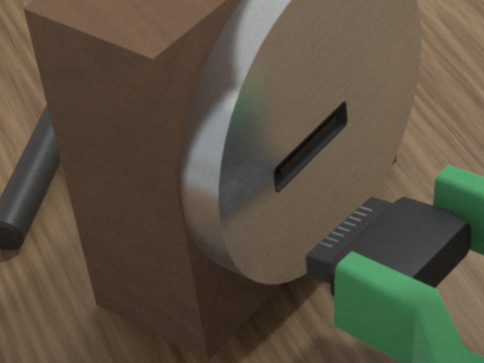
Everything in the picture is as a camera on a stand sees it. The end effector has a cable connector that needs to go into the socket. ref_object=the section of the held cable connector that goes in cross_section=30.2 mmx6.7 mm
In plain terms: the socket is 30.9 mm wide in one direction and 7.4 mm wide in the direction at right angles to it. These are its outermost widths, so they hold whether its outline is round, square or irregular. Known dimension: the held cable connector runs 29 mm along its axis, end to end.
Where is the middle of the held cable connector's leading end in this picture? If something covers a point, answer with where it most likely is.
(339, 235)
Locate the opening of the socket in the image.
(311, 145)
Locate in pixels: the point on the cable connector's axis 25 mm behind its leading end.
(424, 262)
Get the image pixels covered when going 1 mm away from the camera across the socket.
1.9
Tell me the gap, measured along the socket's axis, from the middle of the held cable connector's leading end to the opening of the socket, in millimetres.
15 mm
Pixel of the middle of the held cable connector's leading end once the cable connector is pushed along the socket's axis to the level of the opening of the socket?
(293, 215)
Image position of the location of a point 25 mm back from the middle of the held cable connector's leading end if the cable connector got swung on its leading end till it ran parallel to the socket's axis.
(423, 271)
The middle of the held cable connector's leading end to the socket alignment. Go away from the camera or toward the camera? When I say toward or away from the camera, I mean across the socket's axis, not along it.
toward
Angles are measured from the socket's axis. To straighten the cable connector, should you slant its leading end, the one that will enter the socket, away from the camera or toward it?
toward
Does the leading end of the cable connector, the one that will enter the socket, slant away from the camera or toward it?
away
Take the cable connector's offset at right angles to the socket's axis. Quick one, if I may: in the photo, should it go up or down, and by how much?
Up, 18 mm
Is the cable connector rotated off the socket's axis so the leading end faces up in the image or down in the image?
down
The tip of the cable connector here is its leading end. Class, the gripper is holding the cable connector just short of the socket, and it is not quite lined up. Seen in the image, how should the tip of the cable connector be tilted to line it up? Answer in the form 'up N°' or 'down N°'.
up 5°
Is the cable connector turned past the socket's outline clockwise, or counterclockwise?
clockwise
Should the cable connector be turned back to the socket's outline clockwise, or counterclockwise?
counterclockwise
